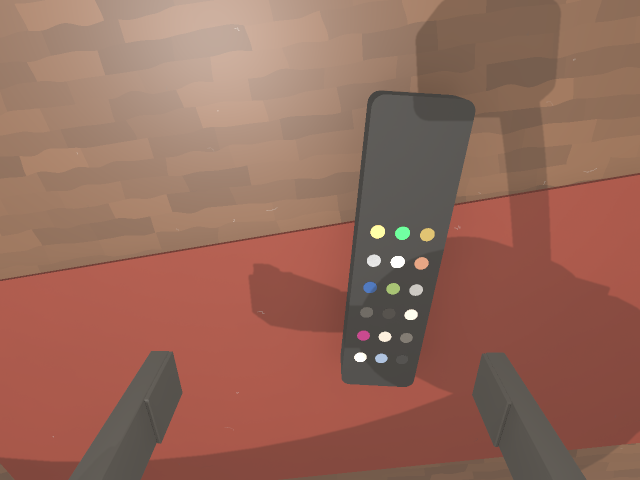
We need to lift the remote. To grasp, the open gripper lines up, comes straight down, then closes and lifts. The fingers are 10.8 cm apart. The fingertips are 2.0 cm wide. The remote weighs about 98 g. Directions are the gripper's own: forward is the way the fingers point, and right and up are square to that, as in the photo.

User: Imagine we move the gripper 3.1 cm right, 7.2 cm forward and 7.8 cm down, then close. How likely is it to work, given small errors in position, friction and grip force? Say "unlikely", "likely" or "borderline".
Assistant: likely

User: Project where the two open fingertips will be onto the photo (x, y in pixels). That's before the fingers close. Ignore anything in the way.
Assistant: (289, 377) and (462, 378)

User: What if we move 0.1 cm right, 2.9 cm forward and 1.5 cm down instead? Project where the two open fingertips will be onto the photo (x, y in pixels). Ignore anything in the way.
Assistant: (207, 349) and (448, 350)

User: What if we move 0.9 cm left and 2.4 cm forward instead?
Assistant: (177, 329) and (435, 330)

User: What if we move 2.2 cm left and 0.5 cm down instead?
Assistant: (122, 381) and (414, 383)

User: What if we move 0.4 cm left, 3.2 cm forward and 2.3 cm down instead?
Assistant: (202, 357) and (434, 358)

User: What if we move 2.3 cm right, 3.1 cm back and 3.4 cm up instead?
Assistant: (202, 365) and (638, 368)

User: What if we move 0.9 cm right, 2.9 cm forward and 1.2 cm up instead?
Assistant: (220, 298) and (479, 298)

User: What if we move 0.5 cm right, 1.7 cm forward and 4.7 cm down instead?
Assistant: (219, 419) and (455, 421)
